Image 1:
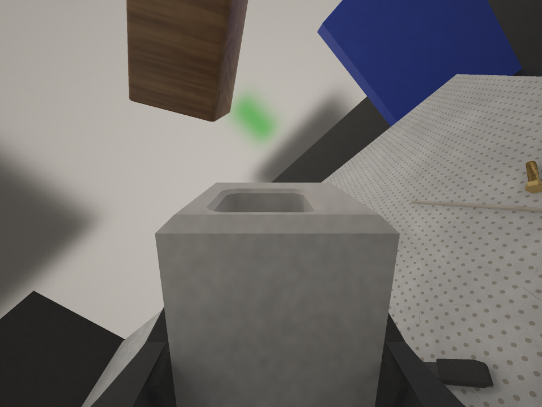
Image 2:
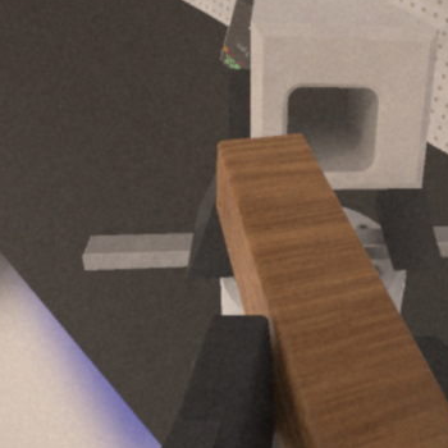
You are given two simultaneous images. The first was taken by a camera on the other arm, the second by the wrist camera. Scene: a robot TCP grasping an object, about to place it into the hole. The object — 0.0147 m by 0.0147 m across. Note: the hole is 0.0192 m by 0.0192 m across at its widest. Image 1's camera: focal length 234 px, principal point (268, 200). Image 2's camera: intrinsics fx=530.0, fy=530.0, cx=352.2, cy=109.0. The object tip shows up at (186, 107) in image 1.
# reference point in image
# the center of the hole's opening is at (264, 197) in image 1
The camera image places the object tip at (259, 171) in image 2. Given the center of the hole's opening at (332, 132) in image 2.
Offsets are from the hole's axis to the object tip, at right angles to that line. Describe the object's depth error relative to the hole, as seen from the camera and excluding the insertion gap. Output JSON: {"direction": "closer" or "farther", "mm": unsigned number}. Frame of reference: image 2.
{"direction": "closer", "mm": 2.3}
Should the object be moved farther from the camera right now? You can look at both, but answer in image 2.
Yes
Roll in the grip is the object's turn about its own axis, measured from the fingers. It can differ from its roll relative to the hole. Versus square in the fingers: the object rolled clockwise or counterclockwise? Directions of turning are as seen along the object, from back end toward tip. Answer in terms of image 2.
clockwise
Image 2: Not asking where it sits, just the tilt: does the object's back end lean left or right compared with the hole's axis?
right
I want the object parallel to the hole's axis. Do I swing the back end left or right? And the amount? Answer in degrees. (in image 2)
11.3 deg left
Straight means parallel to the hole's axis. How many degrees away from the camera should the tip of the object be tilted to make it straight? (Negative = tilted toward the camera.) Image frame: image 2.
15.8°
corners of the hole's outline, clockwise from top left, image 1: (227, 189), (302, 189), (318, 210), (209, 210)
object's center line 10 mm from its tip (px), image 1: (191, 47)
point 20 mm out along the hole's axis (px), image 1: (264, 97)
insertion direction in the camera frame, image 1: [0.00, 0.97, 0.24]
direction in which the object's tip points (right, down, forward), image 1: [-0.24, 0.86, 0.45]
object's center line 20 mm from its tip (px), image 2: (291, 254)
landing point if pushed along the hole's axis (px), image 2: (260, 134)
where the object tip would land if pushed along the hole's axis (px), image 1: (193, 198)
